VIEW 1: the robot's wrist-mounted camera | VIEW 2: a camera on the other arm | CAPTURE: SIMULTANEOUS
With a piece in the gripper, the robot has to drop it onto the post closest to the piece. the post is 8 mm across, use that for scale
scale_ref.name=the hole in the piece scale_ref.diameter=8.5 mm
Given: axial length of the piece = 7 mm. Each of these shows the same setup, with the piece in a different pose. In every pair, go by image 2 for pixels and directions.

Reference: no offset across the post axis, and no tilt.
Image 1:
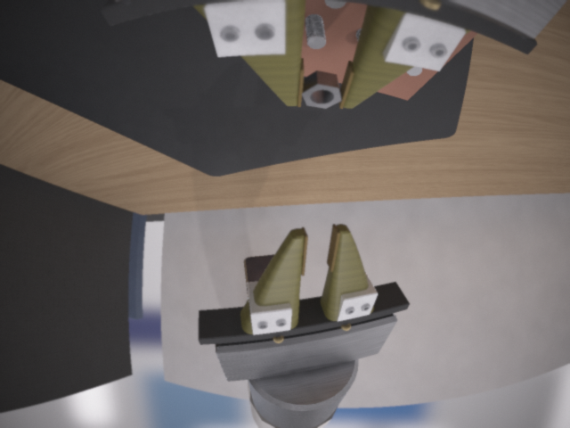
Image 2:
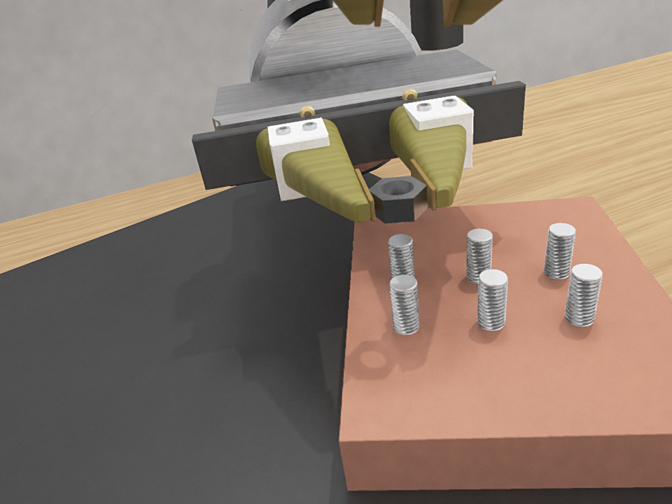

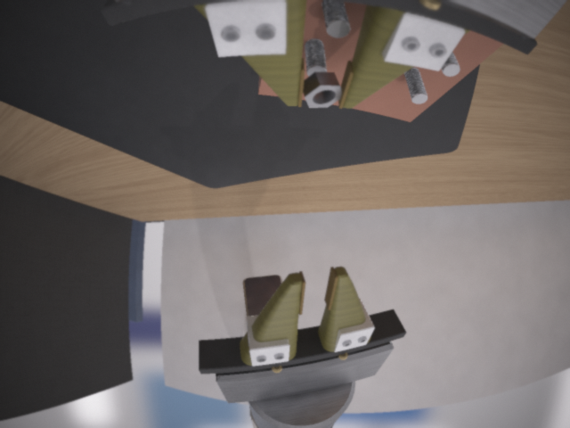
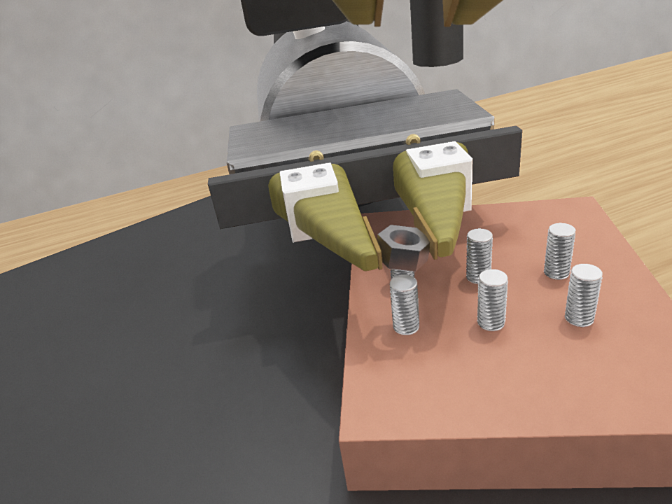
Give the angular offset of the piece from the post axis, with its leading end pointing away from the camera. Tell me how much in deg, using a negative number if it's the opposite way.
-2
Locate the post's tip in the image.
[403, 282]
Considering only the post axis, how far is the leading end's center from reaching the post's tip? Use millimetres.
6.8 mm

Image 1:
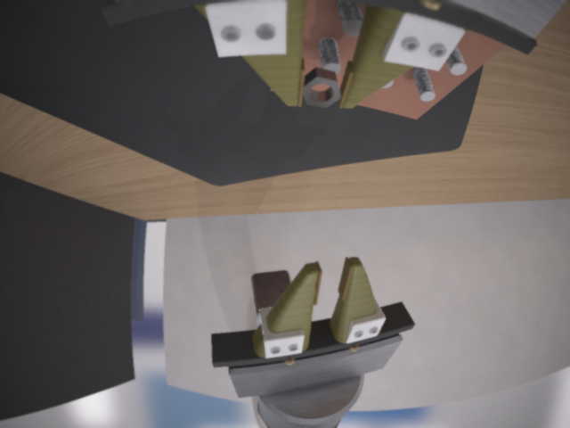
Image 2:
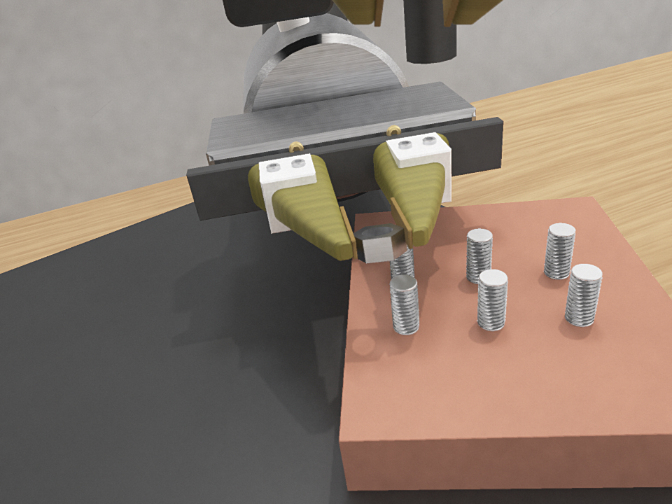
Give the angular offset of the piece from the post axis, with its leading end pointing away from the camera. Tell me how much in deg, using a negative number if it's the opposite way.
-14
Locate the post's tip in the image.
[403, 282]
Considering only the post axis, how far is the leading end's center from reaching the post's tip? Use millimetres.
9.1 mm

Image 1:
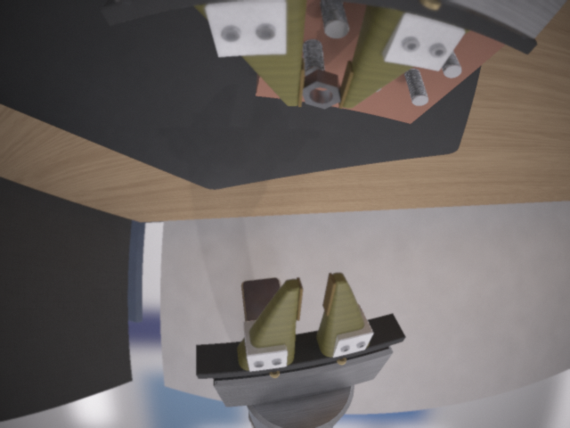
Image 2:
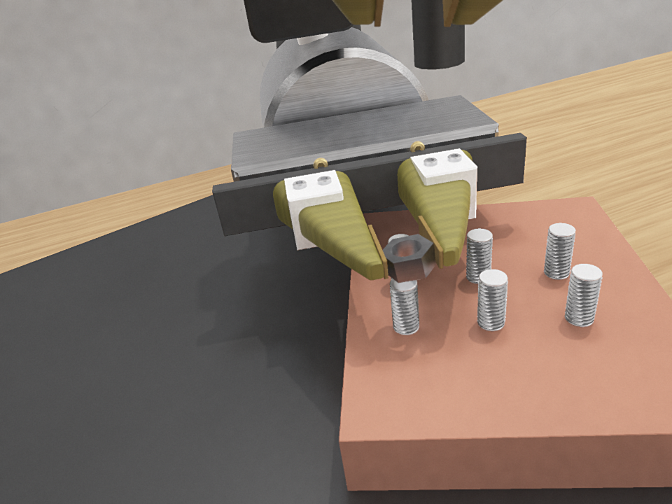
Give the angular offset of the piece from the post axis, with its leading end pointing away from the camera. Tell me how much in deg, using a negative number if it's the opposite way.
-2
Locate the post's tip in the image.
[403, 282]
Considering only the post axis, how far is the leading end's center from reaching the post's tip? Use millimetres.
4.1 mm
